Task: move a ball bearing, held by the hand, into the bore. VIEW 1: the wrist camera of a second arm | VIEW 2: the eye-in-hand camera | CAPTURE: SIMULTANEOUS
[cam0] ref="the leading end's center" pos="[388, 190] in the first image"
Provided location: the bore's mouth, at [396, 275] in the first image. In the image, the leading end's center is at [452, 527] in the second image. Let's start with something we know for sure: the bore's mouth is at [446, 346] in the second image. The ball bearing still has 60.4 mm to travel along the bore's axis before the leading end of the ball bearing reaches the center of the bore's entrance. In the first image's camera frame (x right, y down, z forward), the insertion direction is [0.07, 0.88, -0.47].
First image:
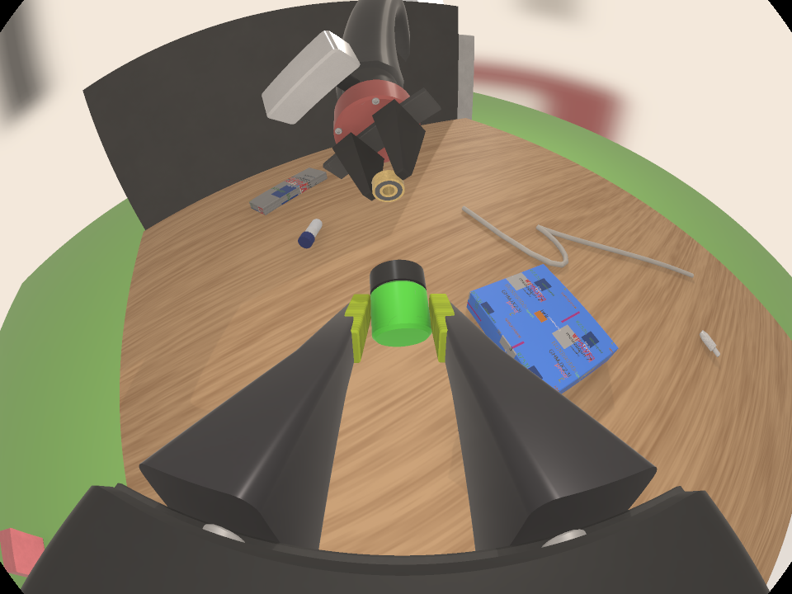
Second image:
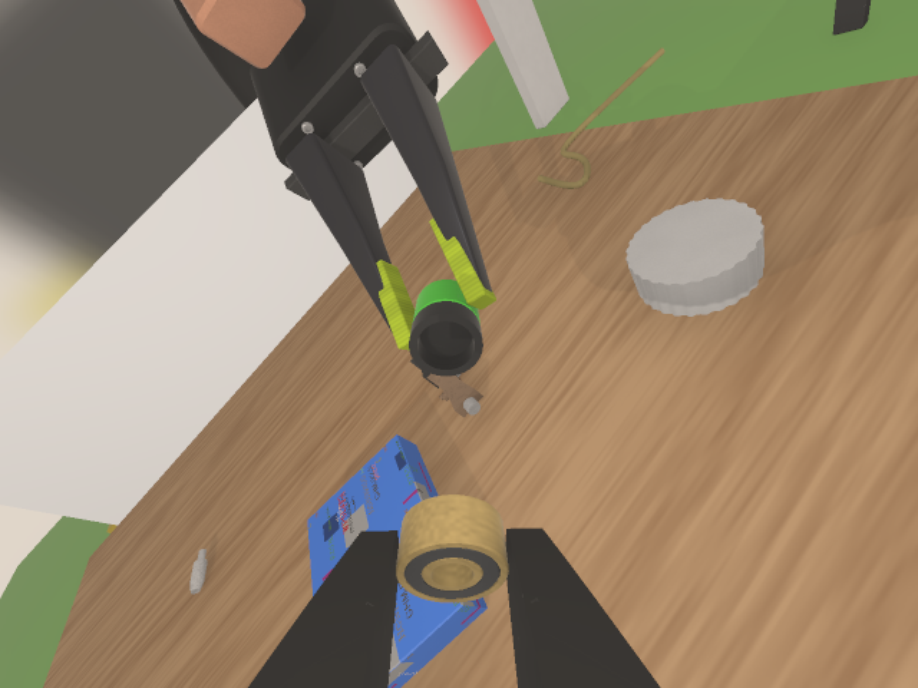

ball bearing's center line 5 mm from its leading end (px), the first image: [388, 185]
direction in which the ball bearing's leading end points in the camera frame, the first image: [0.10, 0.89, -0.44]
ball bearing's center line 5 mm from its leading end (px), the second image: [452, 554]
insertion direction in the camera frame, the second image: [-0.02, -0.52, 0.85]
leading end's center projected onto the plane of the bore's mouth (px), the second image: [451, 351]
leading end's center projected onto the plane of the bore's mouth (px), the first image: [396, 278]
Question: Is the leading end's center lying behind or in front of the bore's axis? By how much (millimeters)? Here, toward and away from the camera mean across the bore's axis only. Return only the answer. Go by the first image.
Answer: 2.7 mm behind
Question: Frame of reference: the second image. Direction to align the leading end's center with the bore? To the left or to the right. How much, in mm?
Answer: 1.9 mm left
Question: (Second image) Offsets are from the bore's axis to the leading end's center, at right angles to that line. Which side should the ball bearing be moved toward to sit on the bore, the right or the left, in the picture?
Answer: left
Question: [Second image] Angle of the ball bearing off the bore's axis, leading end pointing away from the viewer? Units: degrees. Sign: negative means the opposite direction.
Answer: 2
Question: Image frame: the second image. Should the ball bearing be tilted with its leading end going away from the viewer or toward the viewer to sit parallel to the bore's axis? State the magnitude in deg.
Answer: 2° toward
